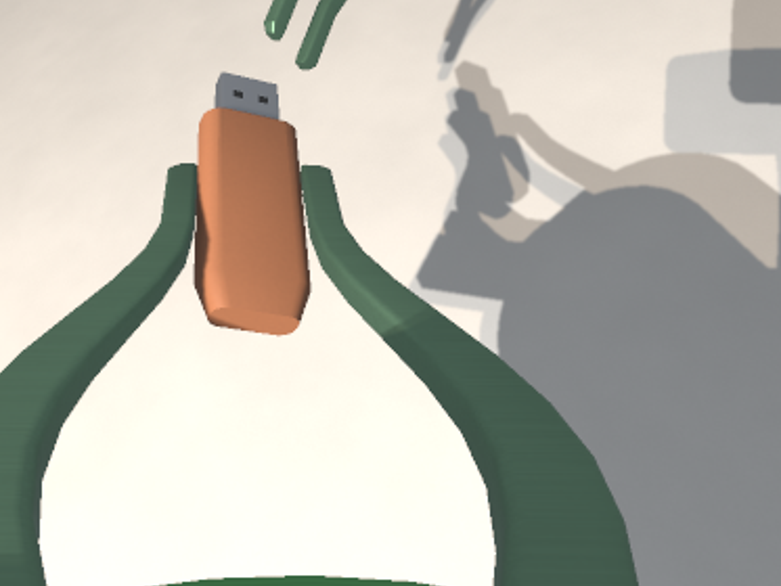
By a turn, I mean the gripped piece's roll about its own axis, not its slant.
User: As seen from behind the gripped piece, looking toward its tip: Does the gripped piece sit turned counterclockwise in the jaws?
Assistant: no

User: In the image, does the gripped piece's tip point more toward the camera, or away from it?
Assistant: away

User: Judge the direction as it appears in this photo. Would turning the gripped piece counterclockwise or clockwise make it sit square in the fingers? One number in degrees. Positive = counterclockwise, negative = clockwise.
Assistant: 17

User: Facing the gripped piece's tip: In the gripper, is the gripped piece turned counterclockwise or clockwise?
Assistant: counterclockwise
